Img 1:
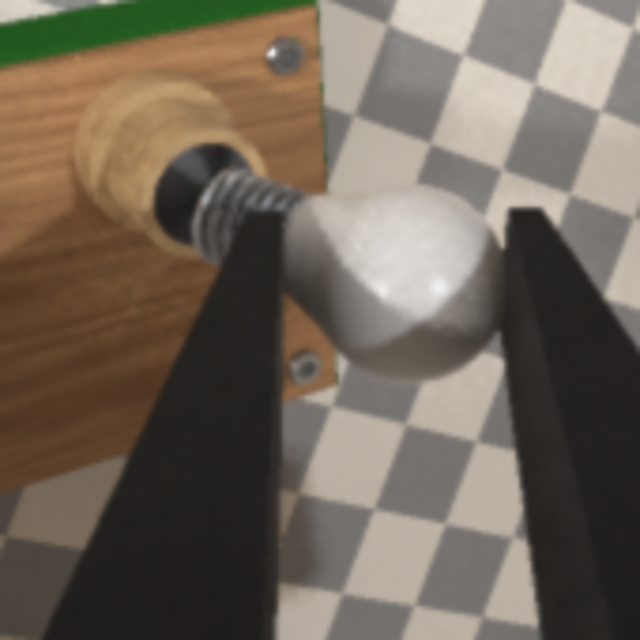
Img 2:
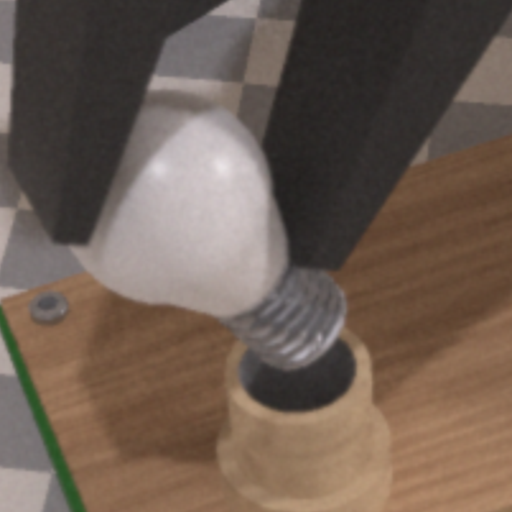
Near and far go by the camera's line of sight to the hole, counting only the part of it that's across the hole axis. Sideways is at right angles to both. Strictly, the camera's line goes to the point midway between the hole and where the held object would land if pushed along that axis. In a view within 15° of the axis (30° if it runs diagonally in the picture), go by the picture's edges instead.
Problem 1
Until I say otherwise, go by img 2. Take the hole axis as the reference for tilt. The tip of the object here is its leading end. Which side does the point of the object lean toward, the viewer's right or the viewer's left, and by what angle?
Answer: The viewer's right, 31°

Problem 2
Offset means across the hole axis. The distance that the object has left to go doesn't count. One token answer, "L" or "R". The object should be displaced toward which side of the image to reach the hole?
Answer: L

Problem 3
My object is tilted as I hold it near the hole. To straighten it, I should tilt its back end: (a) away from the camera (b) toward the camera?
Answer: a

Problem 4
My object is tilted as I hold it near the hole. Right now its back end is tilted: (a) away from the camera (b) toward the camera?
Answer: b

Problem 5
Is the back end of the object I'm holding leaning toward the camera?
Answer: Yes.
